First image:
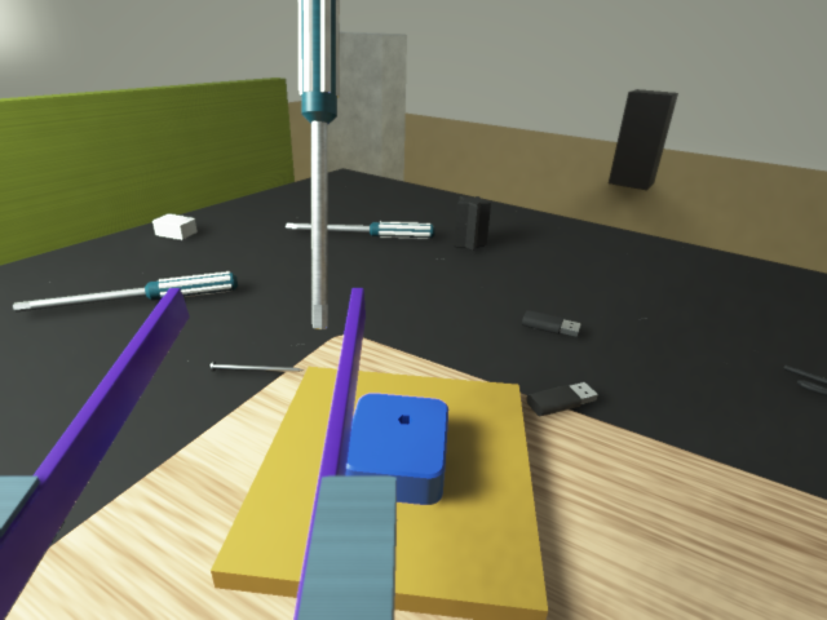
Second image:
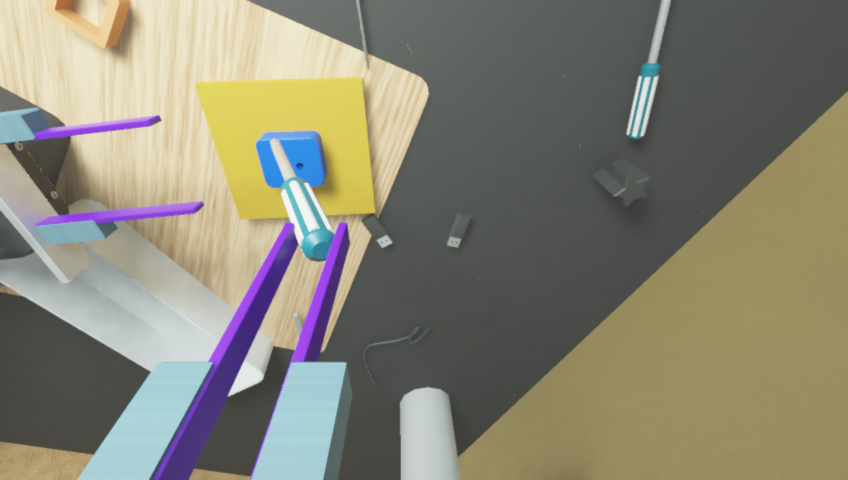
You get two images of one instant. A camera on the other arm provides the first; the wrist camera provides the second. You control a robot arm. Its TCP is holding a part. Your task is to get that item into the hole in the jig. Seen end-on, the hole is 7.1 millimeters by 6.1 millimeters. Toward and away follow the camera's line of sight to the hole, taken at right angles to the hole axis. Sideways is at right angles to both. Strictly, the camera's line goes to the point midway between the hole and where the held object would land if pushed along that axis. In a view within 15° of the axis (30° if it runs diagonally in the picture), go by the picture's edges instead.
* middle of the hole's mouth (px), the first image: x=405, y=419
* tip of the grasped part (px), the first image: x=319, y=328
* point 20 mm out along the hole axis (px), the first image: x=406, y=384
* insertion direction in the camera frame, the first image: [-0.03, 0.87, 0.49]
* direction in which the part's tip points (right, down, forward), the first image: [-0.03, 0.99, 0.15]
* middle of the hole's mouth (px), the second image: x=300, y=166
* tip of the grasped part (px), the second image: x=274, y=143
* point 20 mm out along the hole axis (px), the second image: x=295, y=176
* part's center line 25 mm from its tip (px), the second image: x=279, y=154
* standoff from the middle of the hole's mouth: 45.4 mm
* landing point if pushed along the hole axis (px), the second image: x=289, y=122
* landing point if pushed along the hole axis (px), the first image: x=325, y=413

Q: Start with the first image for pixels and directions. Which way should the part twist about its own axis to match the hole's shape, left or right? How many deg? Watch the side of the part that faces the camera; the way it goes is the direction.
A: Hard to tell from this view: somewhere between 3.0 degrees left and 28.0 degrees right. I'd look again from closer, or from another side.

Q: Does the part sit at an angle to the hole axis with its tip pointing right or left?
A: left

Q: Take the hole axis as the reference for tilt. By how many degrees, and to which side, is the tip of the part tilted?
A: 1.7° to the left

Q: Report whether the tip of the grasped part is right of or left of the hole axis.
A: left

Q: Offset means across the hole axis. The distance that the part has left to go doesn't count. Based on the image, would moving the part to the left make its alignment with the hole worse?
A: Yes

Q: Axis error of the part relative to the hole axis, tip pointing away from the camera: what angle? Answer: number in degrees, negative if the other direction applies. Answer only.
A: -21.1

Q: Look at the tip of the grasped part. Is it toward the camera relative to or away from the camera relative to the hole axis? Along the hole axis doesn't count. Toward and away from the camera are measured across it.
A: away

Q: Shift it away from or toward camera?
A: Toward
